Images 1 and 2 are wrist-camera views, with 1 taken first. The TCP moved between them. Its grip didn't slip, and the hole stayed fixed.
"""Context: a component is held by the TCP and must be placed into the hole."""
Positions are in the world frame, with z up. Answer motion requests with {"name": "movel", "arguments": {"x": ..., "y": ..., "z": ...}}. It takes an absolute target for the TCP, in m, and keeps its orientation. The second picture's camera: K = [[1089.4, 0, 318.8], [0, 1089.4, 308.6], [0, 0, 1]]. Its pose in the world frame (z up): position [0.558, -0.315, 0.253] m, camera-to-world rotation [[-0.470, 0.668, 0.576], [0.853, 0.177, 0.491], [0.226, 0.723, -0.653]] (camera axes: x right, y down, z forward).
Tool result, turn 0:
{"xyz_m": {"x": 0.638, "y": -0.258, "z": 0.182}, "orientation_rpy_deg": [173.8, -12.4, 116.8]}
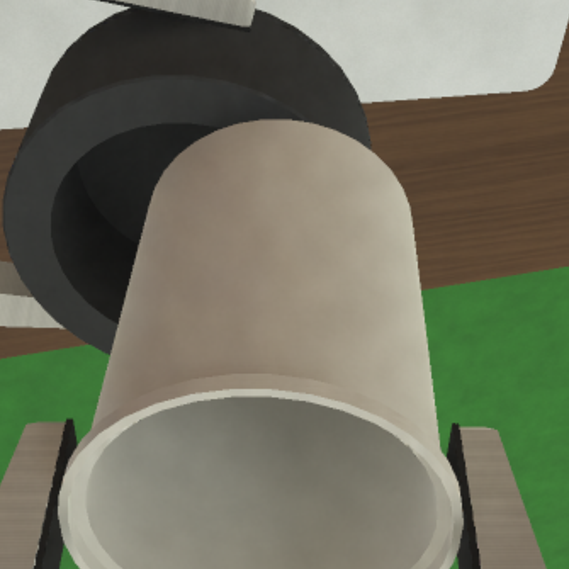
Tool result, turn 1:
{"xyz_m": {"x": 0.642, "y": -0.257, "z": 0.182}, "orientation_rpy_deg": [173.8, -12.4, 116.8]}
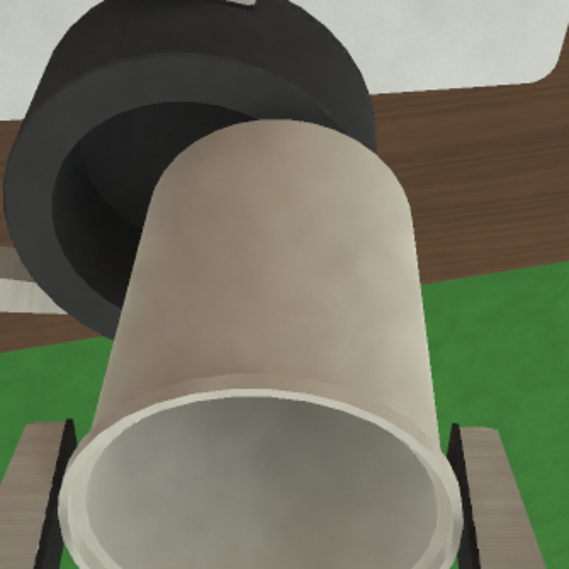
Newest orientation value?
[173.8, -12.4, 116.8]
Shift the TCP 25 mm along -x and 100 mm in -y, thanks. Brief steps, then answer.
Now at {"x": 0.642, "y": -0.257, "z": 0.182}
Move by {"x": -0.025, "y": -0.100, "z": 0.000}
x: 0.642 - 0.025 = 0.617
y: -0.257 - 0.100 = -0.357
z: 0.182 + 0.000 = 0.182
So: {"name": "movel", "arguments": {"x": 0.617, "y": -0.357, "z": 0.182}}
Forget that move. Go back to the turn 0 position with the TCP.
{"name": "movel", "arguments": {"x": 0.638, "y": -0.258, "z": 0.182}}
